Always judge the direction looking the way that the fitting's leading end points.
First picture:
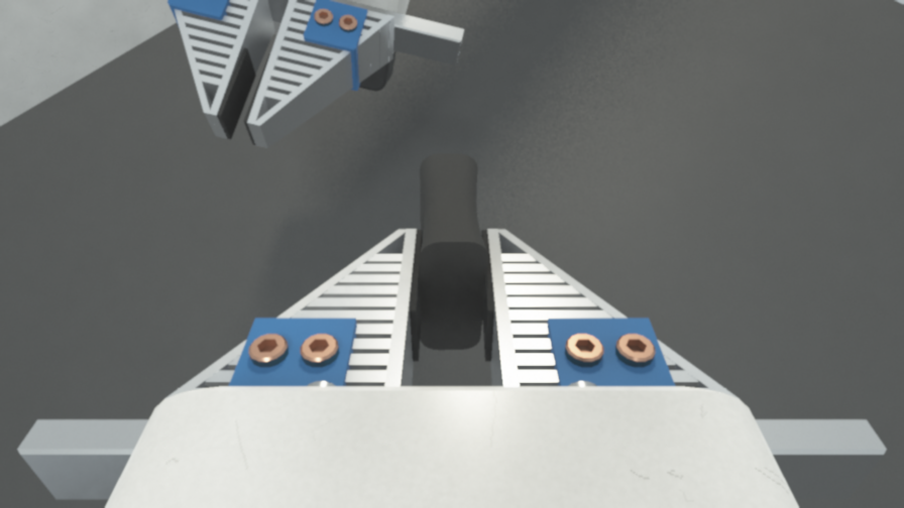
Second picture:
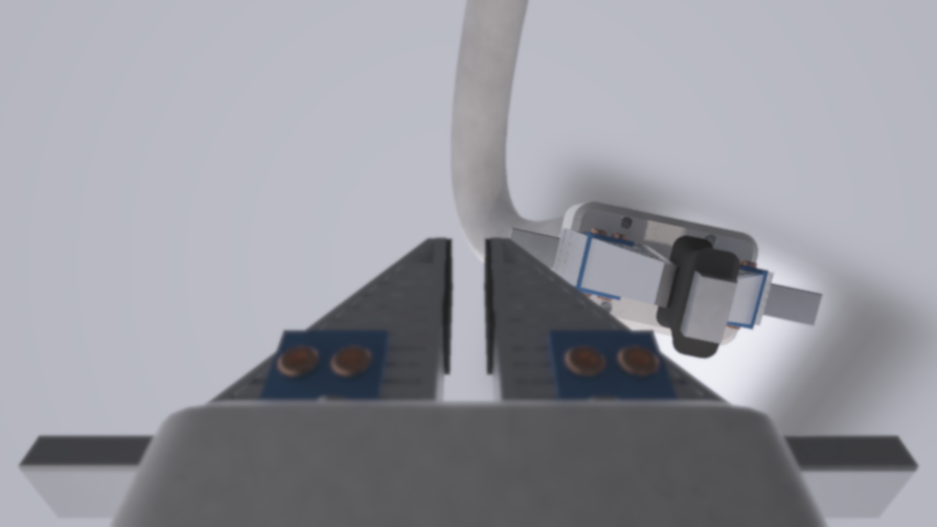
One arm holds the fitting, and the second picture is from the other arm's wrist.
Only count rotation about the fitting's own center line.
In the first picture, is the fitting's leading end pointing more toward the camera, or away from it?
away

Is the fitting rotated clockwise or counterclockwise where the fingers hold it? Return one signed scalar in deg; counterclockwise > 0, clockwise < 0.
-2
